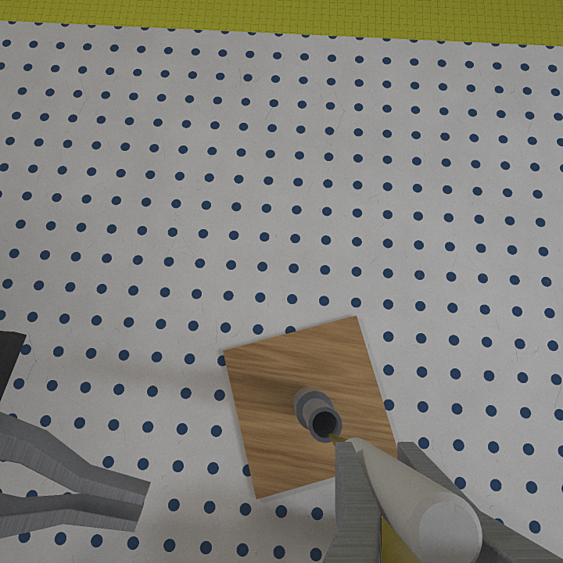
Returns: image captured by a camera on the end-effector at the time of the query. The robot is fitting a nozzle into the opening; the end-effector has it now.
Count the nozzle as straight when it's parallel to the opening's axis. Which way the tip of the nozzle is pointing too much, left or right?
It points too much to the left.
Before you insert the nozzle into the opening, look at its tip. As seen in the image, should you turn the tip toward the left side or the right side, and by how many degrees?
The right side, 2 degrees
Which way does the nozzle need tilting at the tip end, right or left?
Right
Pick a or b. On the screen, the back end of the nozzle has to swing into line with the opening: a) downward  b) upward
a
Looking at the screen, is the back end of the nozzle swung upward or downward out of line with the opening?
upward
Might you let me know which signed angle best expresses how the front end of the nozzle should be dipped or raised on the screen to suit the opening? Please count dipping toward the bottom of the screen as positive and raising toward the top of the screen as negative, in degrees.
-2°
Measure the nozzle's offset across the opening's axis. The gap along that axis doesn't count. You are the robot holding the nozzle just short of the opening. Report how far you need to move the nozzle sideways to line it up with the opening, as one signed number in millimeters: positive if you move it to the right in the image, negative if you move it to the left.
-1.5 mm
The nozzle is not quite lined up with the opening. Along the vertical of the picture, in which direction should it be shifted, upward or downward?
Upward
